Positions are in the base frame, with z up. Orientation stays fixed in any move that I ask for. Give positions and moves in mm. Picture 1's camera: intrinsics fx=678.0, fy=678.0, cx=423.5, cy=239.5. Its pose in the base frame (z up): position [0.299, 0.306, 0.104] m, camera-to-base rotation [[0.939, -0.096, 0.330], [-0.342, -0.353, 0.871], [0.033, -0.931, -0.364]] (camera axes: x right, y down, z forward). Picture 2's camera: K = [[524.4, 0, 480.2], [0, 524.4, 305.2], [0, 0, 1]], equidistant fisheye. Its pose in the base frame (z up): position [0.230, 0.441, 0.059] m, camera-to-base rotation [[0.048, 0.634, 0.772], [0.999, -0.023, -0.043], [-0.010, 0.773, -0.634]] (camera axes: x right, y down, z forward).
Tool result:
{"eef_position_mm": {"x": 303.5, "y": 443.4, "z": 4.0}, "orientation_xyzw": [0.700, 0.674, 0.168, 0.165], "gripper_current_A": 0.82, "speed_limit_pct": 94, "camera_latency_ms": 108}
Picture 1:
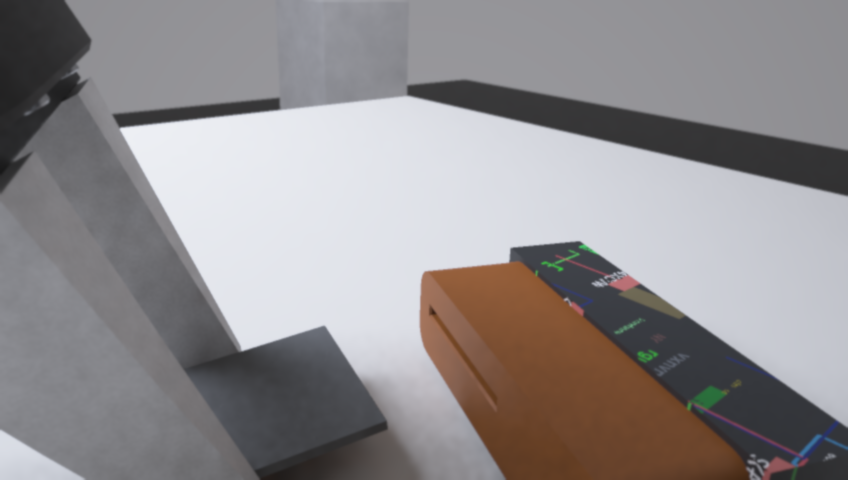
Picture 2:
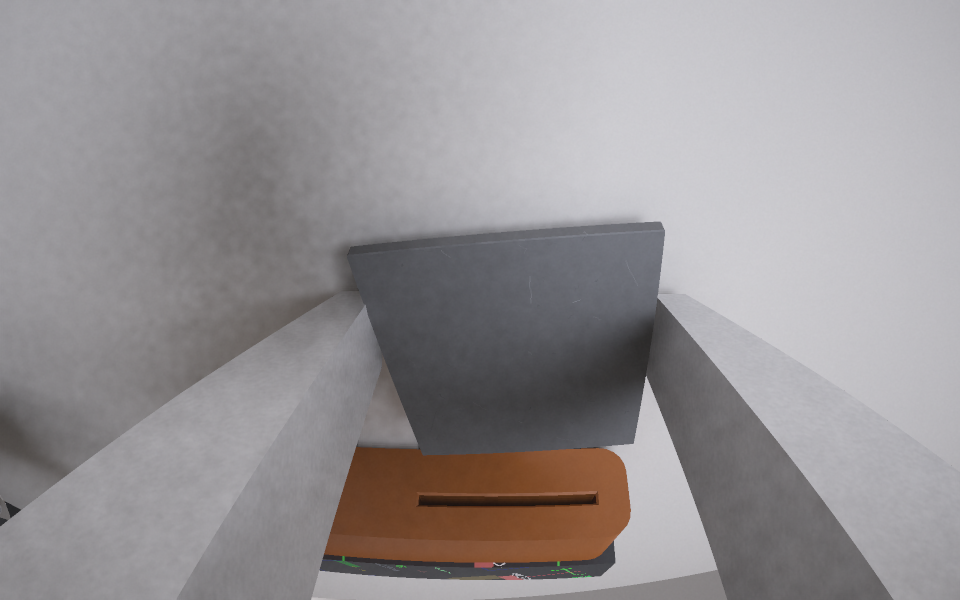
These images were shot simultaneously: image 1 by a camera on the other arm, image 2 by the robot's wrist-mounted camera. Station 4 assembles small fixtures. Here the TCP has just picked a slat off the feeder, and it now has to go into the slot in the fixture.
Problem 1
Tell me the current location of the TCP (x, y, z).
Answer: {"x": 303.5, "y": 443.4, "z": 4.0}
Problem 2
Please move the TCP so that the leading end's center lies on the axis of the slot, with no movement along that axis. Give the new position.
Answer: {"x": 303.4, "y": 440.0, "z": 7.5}
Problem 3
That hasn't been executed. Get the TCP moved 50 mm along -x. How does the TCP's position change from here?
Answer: {"x": -50.0, "y": 0.0, "z": 0.0}
